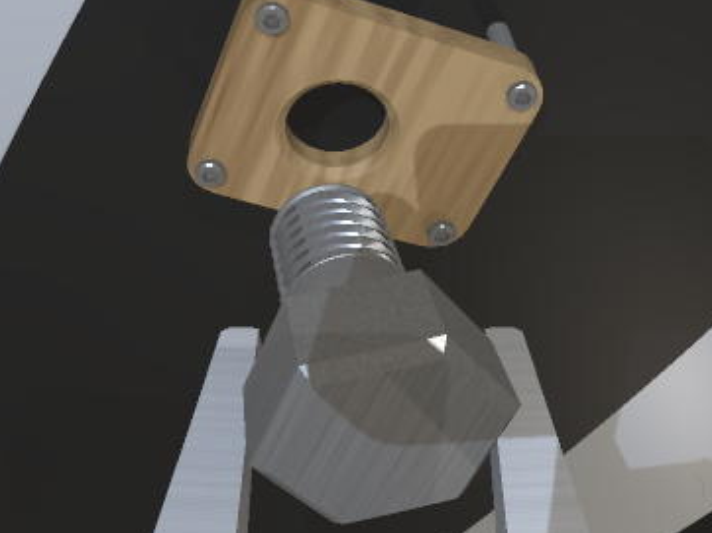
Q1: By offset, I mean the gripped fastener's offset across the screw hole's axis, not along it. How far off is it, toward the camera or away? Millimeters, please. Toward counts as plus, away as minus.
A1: +6.3 mm

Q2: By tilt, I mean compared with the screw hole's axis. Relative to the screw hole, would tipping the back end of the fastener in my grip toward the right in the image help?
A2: No

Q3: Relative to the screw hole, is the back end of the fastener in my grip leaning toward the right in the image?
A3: Yes

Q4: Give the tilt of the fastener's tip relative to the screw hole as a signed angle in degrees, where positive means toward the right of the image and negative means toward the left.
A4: -7°

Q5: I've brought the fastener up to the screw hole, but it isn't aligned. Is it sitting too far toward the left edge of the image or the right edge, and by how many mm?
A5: The left edge, 3.3 mm

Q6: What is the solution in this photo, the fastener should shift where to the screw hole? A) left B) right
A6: B

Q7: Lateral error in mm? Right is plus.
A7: -3.3 mm

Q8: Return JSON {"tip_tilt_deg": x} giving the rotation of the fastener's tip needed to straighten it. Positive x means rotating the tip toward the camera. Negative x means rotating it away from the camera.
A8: {"tip_tilt_deg": 8}

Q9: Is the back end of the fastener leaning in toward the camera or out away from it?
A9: toward
